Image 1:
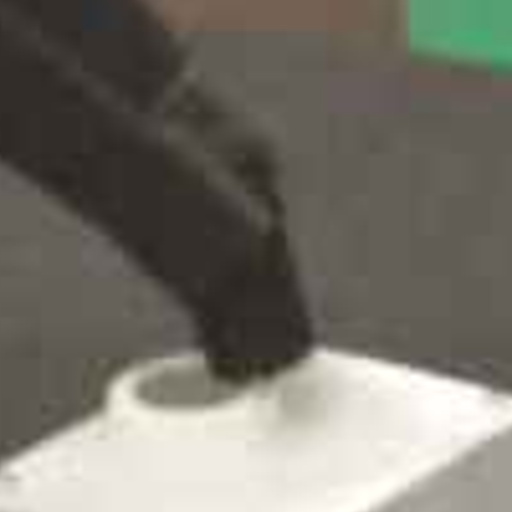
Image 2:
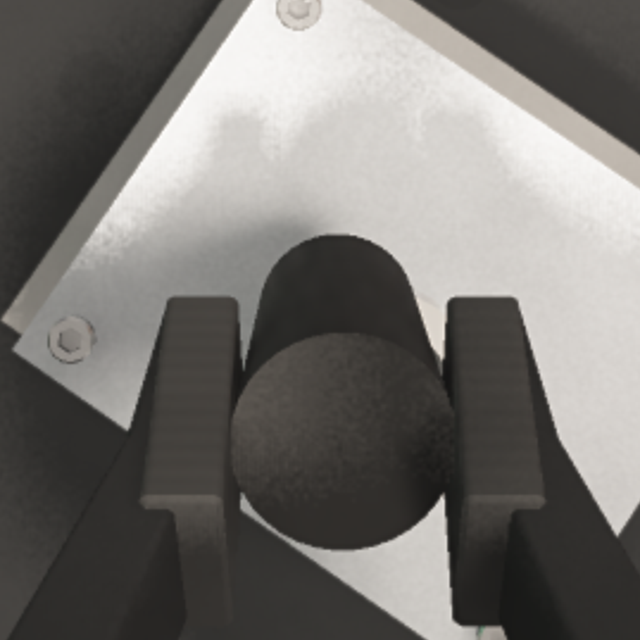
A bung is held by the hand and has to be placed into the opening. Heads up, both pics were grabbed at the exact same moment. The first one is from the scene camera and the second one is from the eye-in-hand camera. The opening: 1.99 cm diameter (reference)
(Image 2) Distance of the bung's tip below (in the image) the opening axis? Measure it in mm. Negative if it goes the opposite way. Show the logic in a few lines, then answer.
Tip at (337, 309), opening at (371, 404)
Gap along the axis ≈ 3.1 mm
Pushed straight in, it lands at (337, 306)
Its miss has a component of 98.0 px toward the top of the picture
Scale that way ≈ 8.46 px/mm
Offset = 98.0 / 8.46 = 11.6 mm
Answer: -11.6
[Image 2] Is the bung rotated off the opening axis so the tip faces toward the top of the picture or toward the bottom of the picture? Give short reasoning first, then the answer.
Tip at (337, 309)
30 mm back along its center line: (342, 410)
If it were straight, that would be at (338, 352)
The difference has a component of 59.7 px toward the bottom of the picture
At about 10.54 px/mm, that's 59.7 / 10.54 = 5.7 mm
Its rear end leans asin(5.7 / 30) = 11° that way, so its tip points toward the top of the picture
Answer: up
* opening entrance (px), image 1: (192, 388)
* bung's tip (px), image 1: (263, 358)
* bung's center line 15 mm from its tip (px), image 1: (238, 277)
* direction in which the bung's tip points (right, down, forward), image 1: [0.28, 0.89, 0.36]
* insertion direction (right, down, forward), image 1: [0.09, 0.92, 0.39]
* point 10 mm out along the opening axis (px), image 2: (374, 422)
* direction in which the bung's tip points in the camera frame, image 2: [-0.02, -0.12, 0.99]
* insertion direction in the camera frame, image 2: [-0.01, 0.07, 1.00]
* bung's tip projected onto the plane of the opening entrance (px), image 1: (264, 376)
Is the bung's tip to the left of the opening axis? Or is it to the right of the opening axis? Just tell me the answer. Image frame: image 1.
right
